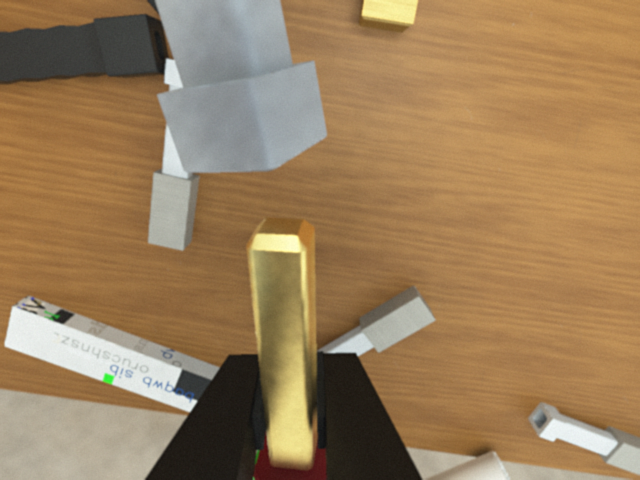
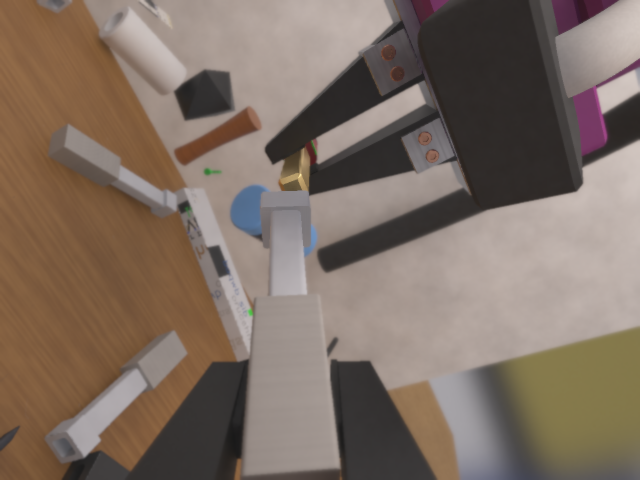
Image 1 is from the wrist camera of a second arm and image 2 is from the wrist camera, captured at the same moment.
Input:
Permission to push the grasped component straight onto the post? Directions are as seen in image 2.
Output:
Not yet. Tilt the grasped component's back end 5.7° left and 8.4° to the near side, pivoting on its leading end. Twist it 21.2° counterclockwise, as seen from its back end. Shift the grasped component 1.2 mm right and 5.1 mm to the near side. Then guide it straight on.
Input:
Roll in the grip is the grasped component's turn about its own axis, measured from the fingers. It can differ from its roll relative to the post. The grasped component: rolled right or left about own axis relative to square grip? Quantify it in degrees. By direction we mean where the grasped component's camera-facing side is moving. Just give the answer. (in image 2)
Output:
0.3° right
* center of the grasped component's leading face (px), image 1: [258, 153]
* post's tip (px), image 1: [281, 226]
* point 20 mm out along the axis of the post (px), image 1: [272, 79]
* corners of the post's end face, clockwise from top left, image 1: [266, 216], [304, 218], [297, 236], [256, 234]
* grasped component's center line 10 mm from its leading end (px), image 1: [239, 80]
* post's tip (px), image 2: [293, 189]
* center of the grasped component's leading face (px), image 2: [285, 211]
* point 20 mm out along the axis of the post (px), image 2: [290, 209]
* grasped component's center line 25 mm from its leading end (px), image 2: [286, 255]
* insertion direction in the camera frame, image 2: [-0.02, -0.45, 0.90]
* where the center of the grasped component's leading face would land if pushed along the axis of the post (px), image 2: [287, 201]
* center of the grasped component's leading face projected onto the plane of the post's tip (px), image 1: [263, 214]
